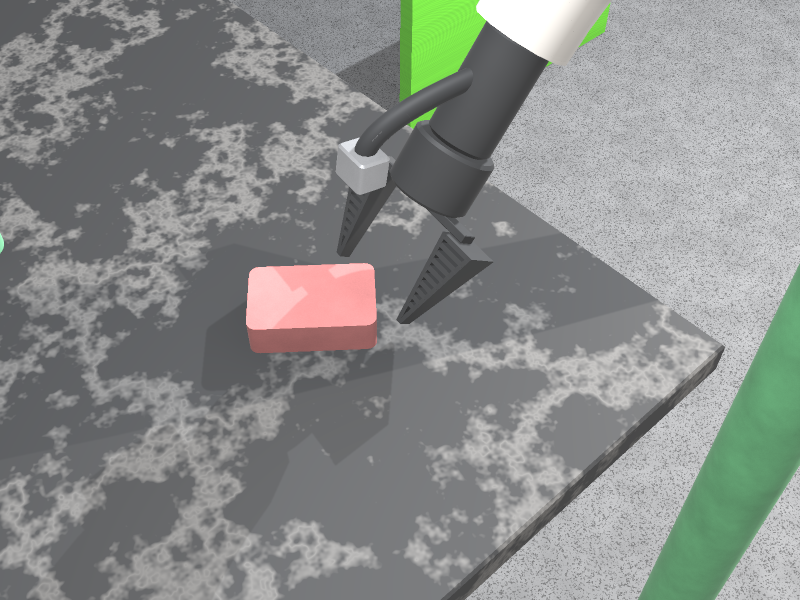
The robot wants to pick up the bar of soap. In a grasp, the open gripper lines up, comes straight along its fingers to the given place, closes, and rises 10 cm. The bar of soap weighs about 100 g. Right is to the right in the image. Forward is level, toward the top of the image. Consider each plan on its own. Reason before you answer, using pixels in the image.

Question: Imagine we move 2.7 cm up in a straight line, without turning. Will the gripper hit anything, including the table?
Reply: Path of the gripper's tip: (371, 287) to (371, 261)
Height above the table: 1.2 cm to 3.9 cm
Nothing is in the way.
Answer: No.

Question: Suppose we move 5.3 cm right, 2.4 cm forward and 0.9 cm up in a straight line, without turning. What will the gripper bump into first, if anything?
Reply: Path of the gripper's tip: (371, 287) to (446, 254)
Height above the table: 1.2 cm to 2.1 cm
Nothing is in the way.
Answer: Nothing

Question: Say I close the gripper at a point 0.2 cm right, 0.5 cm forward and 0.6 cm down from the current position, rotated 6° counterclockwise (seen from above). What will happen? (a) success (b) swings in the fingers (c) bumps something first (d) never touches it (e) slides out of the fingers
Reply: Open fingertips: (343, 259) and (407, 316)
Their height above the table: 0.6 cm
Way in: clear.
The fingers overlap it by 0.7 cm from their tips.
They meet a corner or a slope.
That's too steep for friction to hold.
Answer: e

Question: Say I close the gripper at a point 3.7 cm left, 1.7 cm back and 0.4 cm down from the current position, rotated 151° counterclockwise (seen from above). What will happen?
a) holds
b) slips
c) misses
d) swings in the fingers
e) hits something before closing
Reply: Open fingertips: (316, 271) and (321, 349)
Their height above the table: 0.8 cm
Way in: clear.
The fingers overlap it by 2.5 cm from their tips.
Width at the pads: 5.6 cm
Once gripped, the pads press on it head-on.
Weight: about 100 g
Center of mass: (312, 307)
The pads can hold that.
Answer: a

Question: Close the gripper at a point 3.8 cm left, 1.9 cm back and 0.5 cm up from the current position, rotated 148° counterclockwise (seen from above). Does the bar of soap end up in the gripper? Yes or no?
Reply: Open fingertips: (316, 265) and (315, 344)
Their height above the table: 1.7 cm
Way in: clear.
The fingers overlap it by 1.4 cm from their tips.
Width at the pads: 5.6 cm
Once gripped, the pads press on it head-on.
Weight: about 100 g
Center of mass: (312, 307)
The pads can hold that.
Answer: Yes
